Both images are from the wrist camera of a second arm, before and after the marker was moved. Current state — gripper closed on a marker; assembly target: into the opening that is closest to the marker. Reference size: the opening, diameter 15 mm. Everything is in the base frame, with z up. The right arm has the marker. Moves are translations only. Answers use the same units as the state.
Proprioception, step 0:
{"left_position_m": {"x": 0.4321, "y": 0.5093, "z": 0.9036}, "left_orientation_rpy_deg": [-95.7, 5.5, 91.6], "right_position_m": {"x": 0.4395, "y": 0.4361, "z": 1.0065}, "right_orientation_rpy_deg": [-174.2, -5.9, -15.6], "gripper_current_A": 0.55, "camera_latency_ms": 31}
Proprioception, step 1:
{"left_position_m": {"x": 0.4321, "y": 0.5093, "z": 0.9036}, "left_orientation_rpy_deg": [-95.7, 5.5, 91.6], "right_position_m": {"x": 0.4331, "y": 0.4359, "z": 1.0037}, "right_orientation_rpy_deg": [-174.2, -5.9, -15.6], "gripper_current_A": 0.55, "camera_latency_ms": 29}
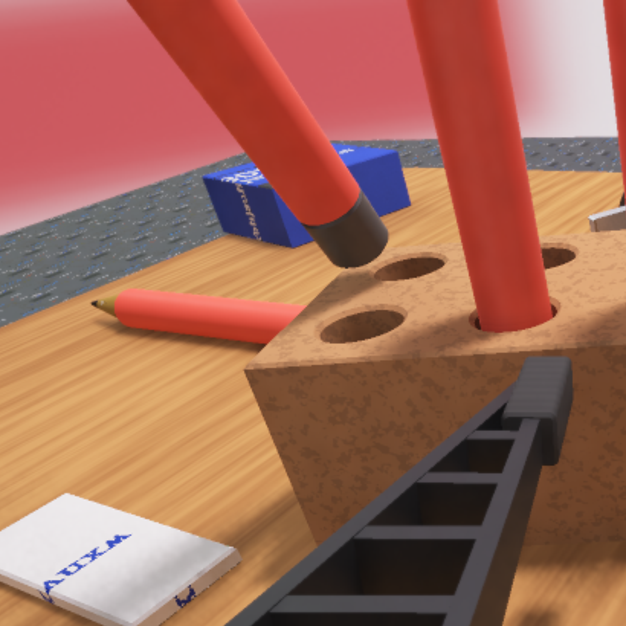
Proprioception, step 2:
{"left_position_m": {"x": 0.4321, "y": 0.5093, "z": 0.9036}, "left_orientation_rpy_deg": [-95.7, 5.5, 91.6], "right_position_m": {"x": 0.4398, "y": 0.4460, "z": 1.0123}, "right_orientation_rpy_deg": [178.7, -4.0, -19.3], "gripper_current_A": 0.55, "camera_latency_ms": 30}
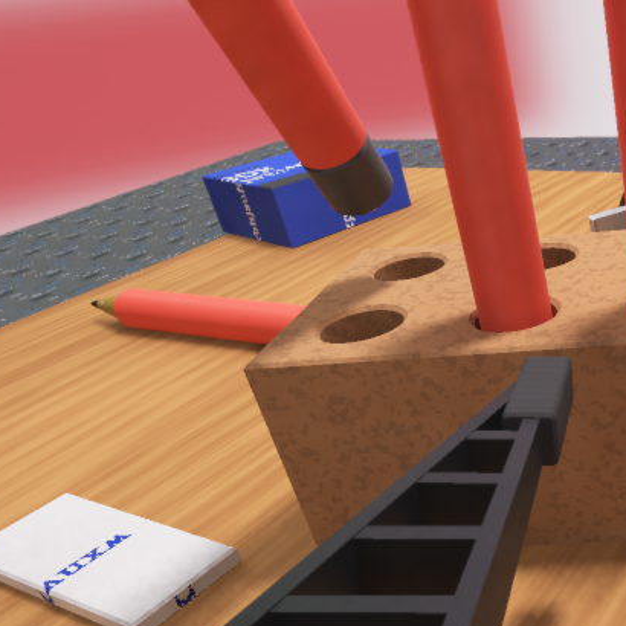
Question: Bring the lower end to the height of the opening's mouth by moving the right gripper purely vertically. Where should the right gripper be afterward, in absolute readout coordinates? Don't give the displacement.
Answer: {"x": 0.4398, "y": 0.4460, "z": 0.9947}
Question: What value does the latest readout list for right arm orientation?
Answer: [178.7, -4.0, -19.3]
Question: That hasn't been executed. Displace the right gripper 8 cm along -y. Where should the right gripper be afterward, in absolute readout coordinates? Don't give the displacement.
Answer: {"x": 0.4398, "y": 0.3660, "z": 1.0123}
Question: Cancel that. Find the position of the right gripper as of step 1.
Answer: {"x": 0.4331, "y": 0.4359, "z": 1.0037}
